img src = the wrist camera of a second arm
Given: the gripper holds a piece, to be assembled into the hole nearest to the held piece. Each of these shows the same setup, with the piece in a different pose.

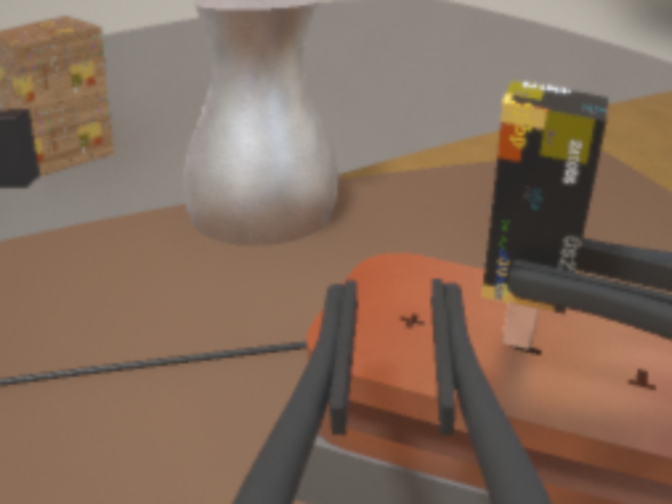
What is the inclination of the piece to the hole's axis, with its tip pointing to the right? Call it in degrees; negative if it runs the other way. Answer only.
1
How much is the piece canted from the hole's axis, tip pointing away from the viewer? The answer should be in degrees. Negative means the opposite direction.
9
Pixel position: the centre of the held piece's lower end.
(516, 343)
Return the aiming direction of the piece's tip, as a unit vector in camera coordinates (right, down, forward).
[0.00, 0.70, 0.71]

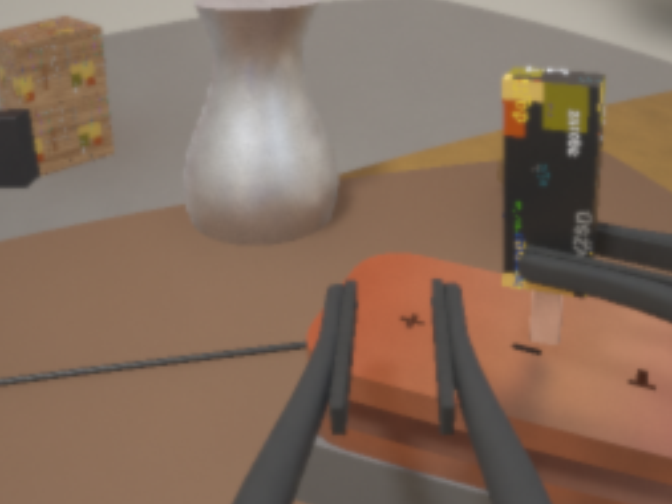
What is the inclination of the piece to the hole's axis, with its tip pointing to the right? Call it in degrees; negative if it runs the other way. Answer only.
8
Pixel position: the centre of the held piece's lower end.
(544, 340)
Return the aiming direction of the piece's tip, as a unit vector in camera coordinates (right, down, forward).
[0.08, 0.81, 0.58]

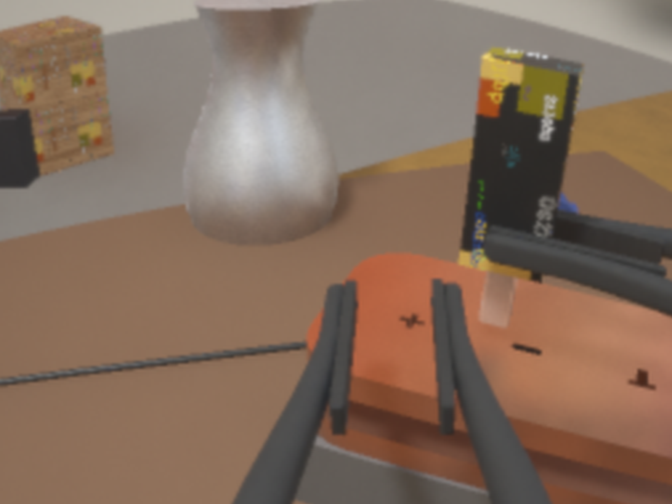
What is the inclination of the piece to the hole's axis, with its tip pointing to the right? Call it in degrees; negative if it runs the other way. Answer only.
0
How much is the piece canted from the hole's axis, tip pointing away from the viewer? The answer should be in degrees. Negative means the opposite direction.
1
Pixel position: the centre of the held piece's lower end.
(493, 322)
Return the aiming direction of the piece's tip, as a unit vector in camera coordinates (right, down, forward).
[-0.05, 0.79, 0.62]

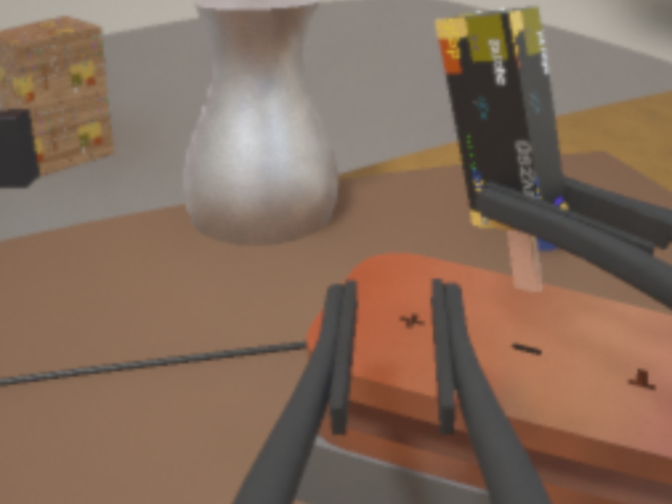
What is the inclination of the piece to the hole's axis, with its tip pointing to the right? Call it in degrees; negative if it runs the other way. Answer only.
17
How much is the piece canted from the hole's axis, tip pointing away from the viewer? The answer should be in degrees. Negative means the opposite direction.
-3
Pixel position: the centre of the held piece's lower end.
(528, 288)
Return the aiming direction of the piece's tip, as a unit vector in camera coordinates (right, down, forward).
[0.21, 0.86, 0.47]

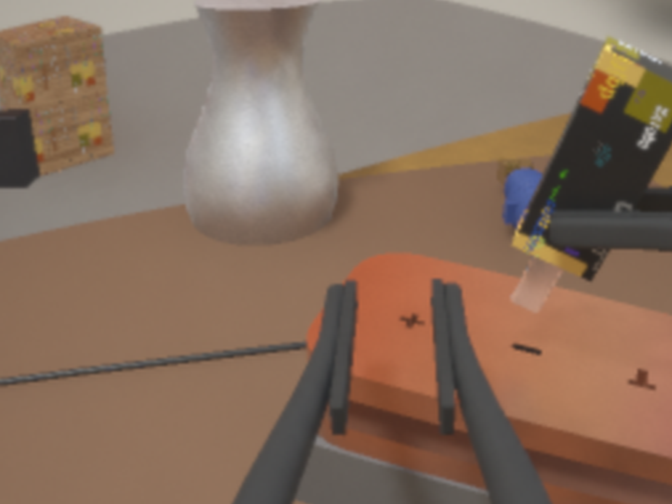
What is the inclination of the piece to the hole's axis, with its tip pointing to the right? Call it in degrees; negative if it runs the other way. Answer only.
-14
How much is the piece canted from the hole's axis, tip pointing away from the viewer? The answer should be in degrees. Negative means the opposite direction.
6
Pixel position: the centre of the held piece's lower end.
(525, 305)
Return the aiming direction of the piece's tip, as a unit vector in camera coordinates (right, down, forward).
[-0.26, 0.67, 0.70]

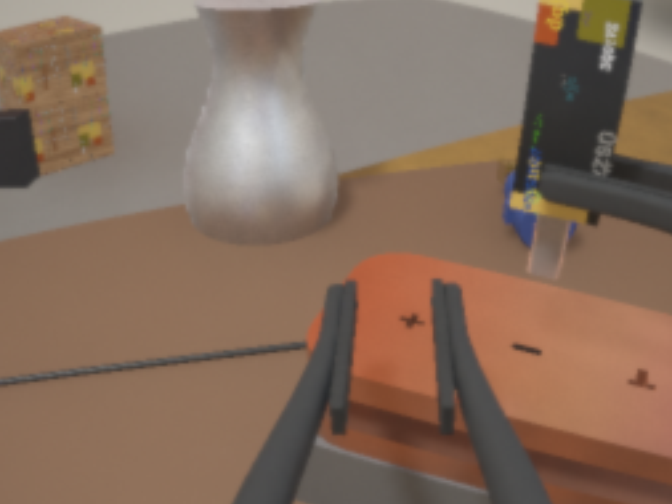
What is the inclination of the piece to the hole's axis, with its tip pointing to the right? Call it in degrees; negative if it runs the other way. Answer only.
0
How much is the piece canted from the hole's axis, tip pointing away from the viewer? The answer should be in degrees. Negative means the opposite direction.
0
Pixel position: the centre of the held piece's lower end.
(542, 274)
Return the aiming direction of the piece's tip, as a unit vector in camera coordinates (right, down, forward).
[-0.05, 0.80, 0.60]

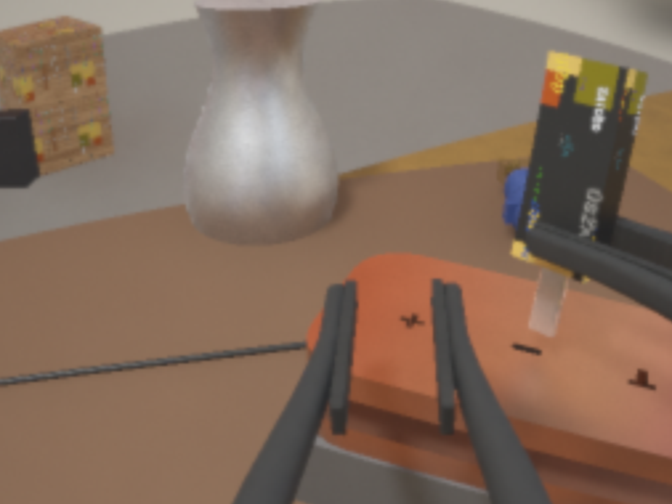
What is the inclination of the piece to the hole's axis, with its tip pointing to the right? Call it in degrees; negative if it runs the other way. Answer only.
-1
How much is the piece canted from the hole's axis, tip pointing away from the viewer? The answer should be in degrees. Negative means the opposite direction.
-11
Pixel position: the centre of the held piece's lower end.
(541, 331)
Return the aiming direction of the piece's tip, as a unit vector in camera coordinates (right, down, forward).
[-0.13, 0.89, 0.44]

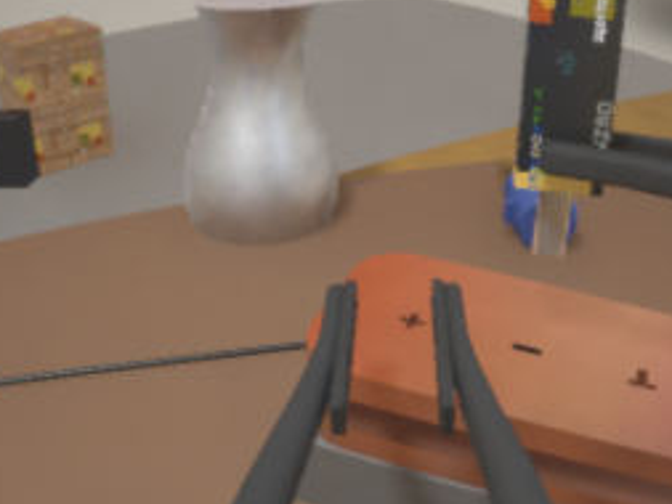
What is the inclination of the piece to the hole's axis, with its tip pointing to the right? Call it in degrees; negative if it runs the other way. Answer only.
3
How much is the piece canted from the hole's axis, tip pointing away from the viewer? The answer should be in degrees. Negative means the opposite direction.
-4
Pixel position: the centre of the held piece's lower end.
(547, 254)
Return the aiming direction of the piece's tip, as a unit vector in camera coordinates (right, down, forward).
[-0.02, 0.85, 0.53]
